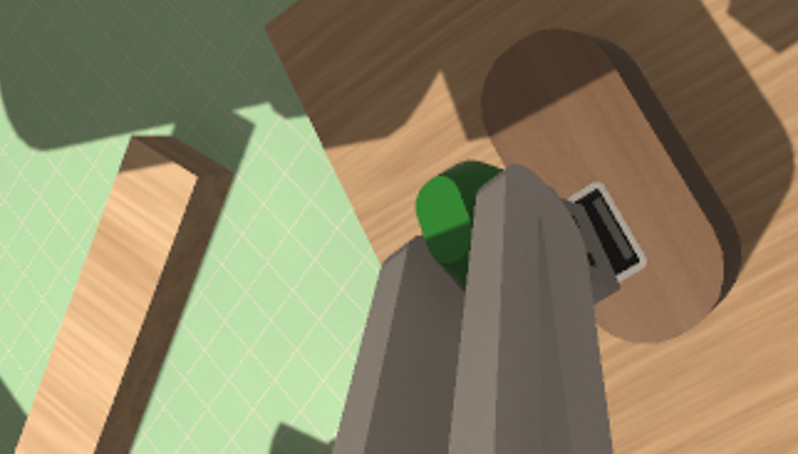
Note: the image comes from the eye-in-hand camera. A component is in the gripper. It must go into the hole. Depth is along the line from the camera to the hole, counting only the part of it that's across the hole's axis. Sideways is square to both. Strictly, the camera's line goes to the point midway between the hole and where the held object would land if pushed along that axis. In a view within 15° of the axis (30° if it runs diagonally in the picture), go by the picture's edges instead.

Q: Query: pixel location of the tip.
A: (588, 254)

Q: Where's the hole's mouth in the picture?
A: (606, 231)

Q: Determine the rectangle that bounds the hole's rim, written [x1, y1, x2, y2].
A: [572, 187, 641, 276]

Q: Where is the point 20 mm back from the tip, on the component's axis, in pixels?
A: (507, 234)

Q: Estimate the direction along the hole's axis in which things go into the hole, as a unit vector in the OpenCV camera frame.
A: [0.41, 0.07, 0.91]

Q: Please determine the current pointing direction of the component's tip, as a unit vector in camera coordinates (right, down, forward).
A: [0.53, 0.29, 0.79]

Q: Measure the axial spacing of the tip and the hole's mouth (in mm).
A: 18 mm

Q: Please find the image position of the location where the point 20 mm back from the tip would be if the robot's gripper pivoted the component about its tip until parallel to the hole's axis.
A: (530, 279)

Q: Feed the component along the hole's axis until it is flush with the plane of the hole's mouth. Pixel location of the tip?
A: (627, 236)

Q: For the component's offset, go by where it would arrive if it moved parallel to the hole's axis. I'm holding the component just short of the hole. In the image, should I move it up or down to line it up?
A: up

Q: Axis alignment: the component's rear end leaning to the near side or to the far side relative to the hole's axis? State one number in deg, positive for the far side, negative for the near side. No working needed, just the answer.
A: +3

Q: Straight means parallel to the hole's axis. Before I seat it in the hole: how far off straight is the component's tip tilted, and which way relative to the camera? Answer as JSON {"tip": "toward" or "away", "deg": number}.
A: {"tip": "toward", "deg": 3}

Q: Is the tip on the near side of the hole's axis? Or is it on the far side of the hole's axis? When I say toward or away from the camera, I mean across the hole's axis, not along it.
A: near side

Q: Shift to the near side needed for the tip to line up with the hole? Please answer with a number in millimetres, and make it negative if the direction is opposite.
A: -3

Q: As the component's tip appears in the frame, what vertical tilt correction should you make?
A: Tip tilted up

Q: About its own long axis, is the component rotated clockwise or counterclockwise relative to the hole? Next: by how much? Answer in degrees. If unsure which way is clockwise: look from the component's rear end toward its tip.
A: counterclockwise, 1 degree

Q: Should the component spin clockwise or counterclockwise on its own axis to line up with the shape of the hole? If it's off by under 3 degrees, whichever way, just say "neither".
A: neither

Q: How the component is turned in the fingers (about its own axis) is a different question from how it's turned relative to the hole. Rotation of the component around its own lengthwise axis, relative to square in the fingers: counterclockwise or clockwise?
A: clockwise
